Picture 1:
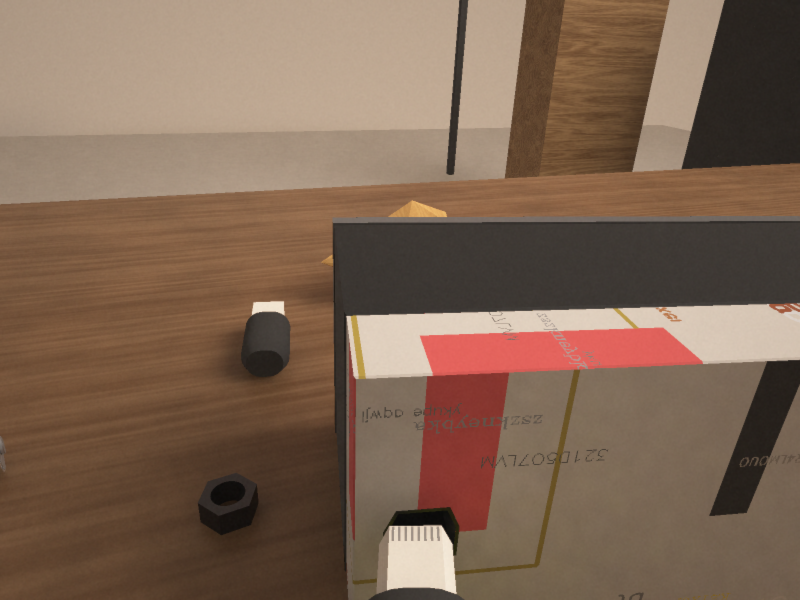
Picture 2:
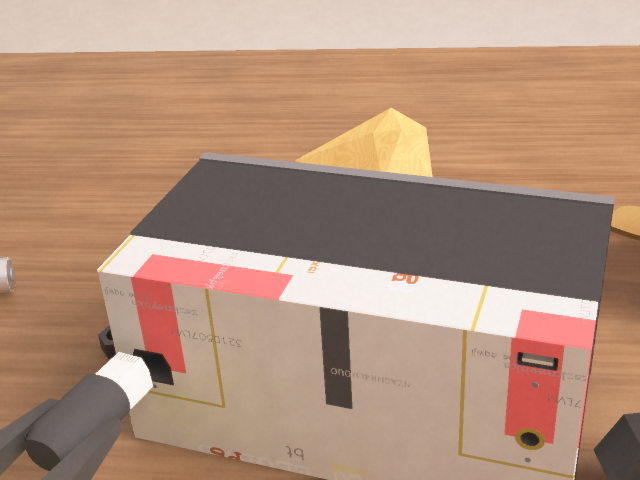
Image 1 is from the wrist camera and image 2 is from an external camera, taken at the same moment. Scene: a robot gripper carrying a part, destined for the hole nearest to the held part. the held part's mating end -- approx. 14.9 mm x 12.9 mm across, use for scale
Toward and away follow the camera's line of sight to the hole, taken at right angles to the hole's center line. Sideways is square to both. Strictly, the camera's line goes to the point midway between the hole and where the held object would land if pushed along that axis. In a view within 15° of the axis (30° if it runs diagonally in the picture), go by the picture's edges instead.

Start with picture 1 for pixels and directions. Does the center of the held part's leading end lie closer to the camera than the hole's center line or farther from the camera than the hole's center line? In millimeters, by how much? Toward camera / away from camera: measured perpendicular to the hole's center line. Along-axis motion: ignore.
5.0 mm closer

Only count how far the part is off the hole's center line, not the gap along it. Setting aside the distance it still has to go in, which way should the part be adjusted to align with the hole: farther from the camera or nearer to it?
Farther

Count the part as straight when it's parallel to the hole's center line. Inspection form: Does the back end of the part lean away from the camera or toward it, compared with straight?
The back end leans 2° toward the camera.

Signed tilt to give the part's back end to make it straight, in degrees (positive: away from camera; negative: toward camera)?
+2°

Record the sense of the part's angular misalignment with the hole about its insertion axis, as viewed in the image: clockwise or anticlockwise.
anticlockwise

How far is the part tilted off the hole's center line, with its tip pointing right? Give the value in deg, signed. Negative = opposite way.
9
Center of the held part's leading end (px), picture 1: [415, 547]
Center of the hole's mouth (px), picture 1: [421, 534]
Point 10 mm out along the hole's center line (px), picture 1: [429, 573]
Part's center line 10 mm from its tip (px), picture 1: [416, 591]
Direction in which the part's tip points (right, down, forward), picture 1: [0.01, -0.43, 0.90]
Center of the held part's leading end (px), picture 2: [134, 368]
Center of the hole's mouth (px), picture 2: [151, 366]
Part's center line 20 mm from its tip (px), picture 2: [99, 401]
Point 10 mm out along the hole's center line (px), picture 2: [138, 383]
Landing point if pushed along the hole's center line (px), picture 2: [143, 356]
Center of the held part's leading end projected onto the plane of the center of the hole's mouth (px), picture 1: [410, 520]

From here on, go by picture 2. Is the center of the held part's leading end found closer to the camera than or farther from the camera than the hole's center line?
Closer

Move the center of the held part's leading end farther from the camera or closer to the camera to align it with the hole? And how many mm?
2.1 mm farther
